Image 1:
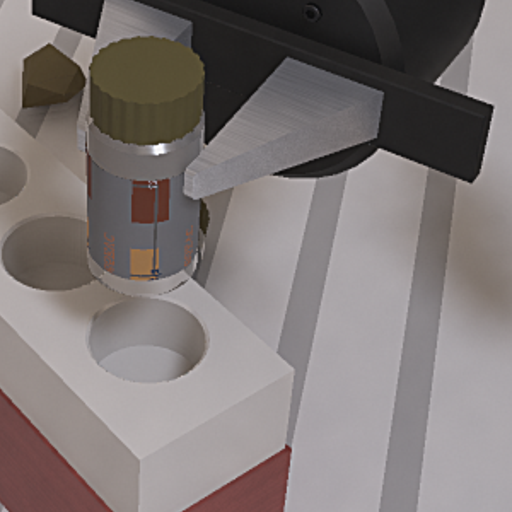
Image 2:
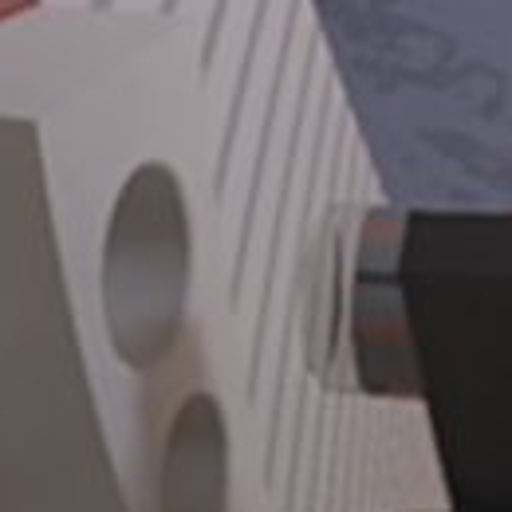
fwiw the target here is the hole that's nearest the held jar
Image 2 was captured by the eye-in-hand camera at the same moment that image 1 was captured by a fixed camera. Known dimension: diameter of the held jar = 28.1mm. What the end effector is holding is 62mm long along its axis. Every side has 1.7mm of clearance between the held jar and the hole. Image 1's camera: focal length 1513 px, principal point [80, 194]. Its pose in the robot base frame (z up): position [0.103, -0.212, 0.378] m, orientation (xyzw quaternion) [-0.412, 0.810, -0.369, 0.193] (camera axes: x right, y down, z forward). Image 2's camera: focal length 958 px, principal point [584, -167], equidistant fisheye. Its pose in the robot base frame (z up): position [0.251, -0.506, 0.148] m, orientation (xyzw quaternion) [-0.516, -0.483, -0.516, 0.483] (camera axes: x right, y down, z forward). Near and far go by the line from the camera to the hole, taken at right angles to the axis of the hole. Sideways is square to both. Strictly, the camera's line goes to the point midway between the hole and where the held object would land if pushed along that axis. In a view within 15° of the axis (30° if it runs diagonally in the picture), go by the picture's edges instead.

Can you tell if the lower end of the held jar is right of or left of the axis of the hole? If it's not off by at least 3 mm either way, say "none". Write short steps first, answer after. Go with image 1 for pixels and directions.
Leading end at [141, 263], hole at [147, 337]
Gap along the axis ≈ 25.9 mm
Pushed straight in, it lands at [140, 334]
Its miss has a component of 7.4 px left
Scale that way ≈ 3.74 px/mm
Offset = 7.4 / 3.74 = 2.0 mm
So: none
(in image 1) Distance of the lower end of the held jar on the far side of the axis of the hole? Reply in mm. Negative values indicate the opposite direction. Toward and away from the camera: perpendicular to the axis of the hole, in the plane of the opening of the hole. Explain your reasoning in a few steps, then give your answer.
Image 1: leading end at [141, 263], hole at [147, 337]
Image 2: leading end at [322, 296], hole at [153, 268]
Let g be the gap along the axis, d the offset away from image 1's camera, and s the offset to the right in image 1
s ≈ -2.0 mm
In image 1 it looks 18.7 mm out along the axis: 0.69 g + 0.72 d = 18.7
In image 2 it looks 24.3 mm out along the axis: 0.91 g - 0.05 d - 0.42 s = 24.3
Solving: g = 25.8 mm, d = 1.2 mm
So: 1.2
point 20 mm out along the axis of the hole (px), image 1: [149, 283]
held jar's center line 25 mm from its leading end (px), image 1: [143, 189]
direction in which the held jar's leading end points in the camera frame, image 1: [0.01, 0.76, 0.65]
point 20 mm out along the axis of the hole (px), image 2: [280, 283]
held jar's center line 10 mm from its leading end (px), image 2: [391, 301]
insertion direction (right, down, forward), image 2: [-1.00, 0.00, 0.00]
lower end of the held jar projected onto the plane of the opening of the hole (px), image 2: [157, 277]
